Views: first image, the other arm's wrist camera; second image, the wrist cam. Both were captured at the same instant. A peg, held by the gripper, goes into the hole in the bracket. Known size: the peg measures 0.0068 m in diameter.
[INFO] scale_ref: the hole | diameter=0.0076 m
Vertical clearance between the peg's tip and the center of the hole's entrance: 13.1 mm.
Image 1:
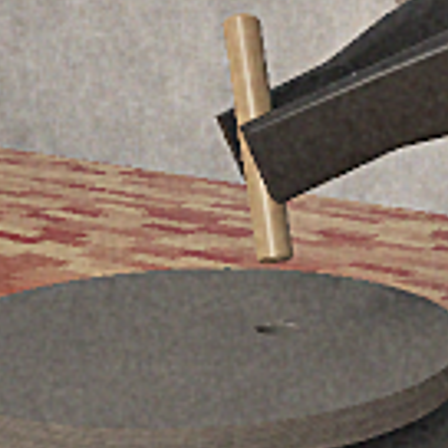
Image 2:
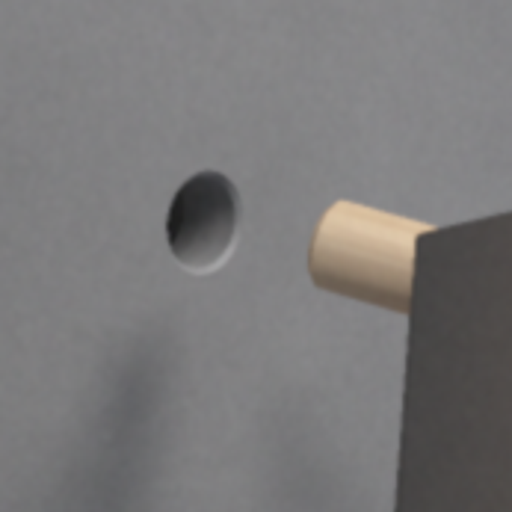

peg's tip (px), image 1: (276, 261)
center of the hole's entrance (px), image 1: (277, 328)
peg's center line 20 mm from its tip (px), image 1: (260, 152)
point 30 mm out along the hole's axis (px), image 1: (270, 168)
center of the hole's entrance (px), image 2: (205, 223)
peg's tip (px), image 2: (323, 242)
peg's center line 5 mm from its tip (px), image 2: (385, 260)
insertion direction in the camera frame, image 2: [-0.83, -0.17, 0.53]
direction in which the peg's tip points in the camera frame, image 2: [-0.94, -0.28, 0.22]
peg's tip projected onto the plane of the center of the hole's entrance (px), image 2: (198, 218)
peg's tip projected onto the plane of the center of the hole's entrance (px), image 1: (278, 329)
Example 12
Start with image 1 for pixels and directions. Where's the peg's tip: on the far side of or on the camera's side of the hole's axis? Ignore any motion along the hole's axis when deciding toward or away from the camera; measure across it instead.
camera's side
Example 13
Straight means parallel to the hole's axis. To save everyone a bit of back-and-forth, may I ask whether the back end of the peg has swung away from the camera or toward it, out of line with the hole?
Away
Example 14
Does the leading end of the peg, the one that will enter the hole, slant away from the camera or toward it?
toward
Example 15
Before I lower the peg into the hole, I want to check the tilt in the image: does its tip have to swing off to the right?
No
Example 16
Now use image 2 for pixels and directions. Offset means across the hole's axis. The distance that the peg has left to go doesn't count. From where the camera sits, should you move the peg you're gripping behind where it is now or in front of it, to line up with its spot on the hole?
Behind
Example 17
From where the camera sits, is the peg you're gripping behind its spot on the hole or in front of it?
In front
